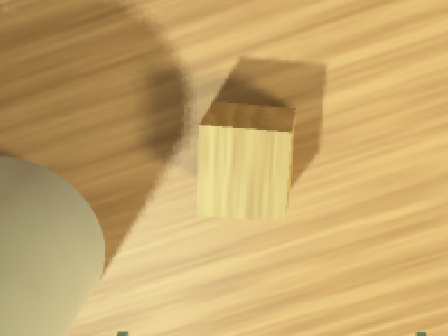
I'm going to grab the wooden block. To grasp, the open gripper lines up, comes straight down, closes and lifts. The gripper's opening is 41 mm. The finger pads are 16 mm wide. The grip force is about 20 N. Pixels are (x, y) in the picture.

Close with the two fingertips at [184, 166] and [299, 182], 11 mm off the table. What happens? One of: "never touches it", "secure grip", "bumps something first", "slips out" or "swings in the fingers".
secure grip
